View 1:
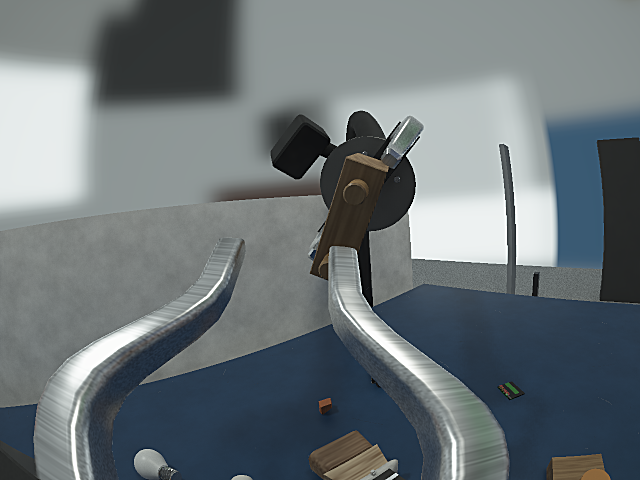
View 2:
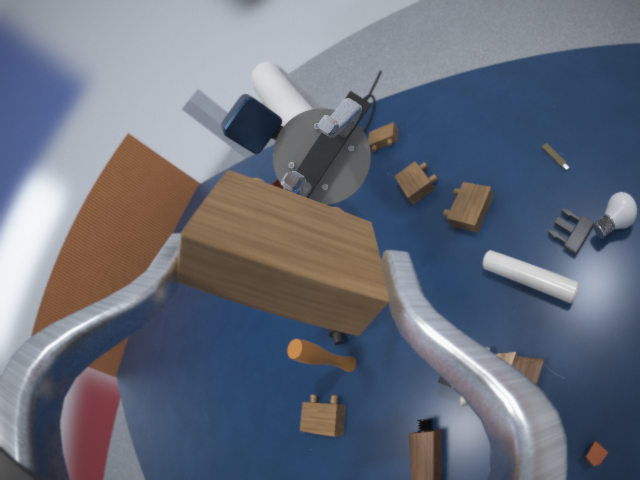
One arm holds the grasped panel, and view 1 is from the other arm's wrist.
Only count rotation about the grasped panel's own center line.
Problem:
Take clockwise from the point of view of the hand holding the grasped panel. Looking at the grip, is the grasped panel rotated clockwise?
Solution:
yes
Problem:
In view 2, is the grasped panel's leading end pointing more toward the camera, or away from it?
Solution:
away
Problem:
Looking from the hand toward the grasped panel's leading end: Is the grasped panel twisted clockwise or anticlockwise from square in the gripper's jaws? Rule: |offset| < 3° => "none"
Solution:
clockwise
